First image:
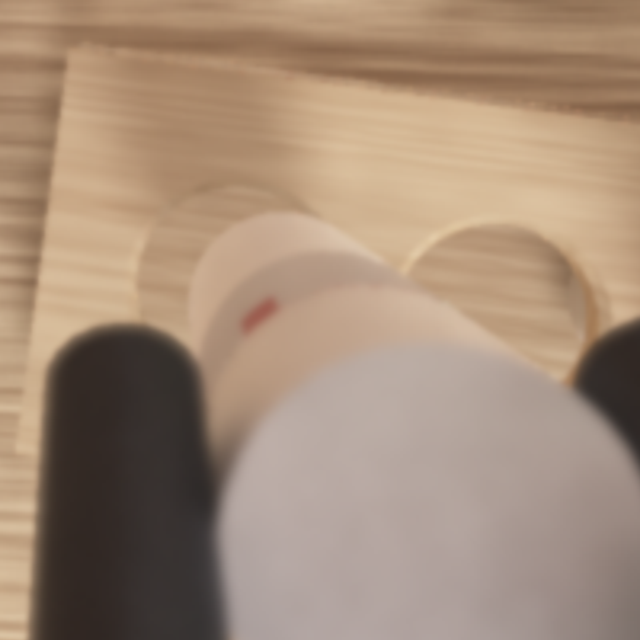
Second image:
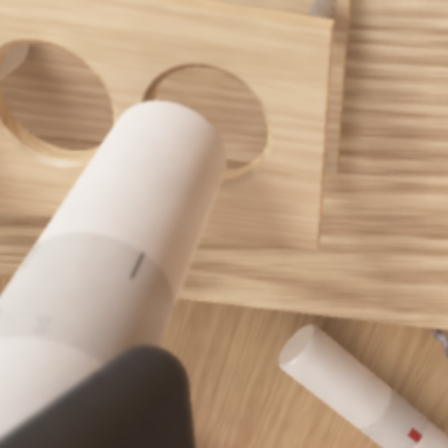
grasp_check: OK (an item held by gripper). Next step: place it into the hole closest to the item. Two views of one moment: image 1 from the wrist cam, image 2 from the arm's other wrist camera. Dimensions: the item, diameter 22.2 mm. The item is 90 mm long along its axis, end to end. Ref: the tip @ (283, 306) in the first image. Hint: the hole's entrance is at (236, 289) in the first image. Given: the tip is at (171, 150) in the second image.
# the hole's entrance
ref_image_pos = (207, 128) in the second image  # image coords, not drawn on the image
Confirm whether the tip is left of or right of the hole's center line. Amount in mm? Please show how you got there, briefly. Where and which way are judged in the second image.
Tip at (171, 150), hole at (207, 128)
Gap along the axis ≈ 10.8 mm
Pushed straight in, it lands at (186, 129)
Its miss has a component of 20.9 px left
Scale that way ≈ 4.66 px/mm
Offset = 20.9 / 4.66 = 4.5 mm
=> 4.5 mm left

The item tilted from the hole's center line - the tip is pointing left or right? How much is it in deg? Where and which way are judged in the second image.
2° left

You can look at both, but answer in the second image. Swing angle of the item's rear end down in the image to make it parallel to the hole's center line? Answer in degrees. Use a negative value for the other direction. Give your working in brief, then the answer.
Tip at (171, 150)
50 mm back along its center line: (90, 311)
If it were straight, that would be at (72, 293)
The difference has a component of 19.5 px down in the image
At about 5.74 px/mm, that's 19.5 / 5.74 = 3.4 mm
Its rear end leans asin(3.4 / 50) = 4° that way, so its tip points up in the image
=> -4

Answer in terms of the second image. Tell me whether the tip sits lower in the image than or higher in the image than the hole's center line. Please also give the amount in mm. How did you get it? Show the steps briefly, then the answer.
Tip at (171, 150), hole at (207, 128)
Gap along the axis ≈ 10.8 mm
Pushed straight in, it lands at (186, 129)
Its miss has a component of 0.6 px down in the image
Scale that way ≈ 4.51 px/mm
Offset = 0.6 / 4.51 = 0.1 mm
=> 0.1 mm lower

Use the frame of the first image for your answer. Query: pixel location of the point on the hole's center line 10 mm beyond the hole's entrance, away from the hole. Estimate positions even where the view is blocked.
(244, 306)

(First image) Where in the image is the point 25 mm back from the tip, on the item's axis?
(304, 342)

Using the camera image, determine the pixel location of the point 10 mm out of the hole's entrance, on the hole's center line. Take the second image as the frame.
(194, 148)

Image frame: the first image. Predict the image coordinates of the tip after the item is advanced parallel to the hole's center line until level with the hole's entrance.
(272, 288)
